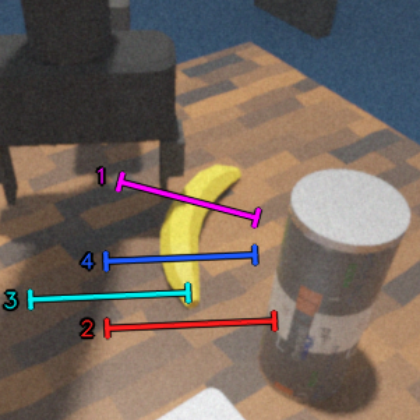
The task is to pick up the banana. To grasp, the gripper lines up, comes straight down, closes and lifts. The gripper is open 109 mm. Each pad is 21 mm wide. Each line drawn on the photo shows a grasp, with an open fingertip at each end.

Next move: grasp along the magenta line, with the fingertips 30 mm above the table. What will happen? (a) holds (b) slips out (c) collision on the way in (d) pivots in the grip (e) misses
e
